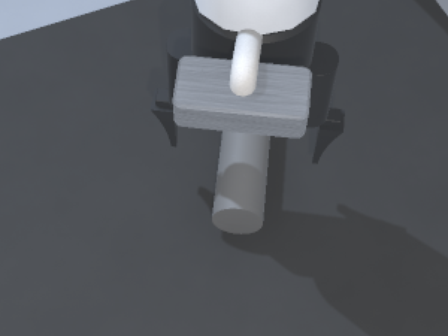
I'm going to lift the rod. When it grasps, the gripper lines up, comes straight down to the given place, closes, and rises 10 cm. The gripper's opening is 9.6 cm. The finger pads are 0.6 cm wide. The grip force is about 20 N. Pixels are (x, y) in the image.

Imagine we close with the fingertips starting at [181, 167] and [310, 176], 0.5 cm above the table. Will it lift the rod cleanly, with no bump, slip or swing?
Yes
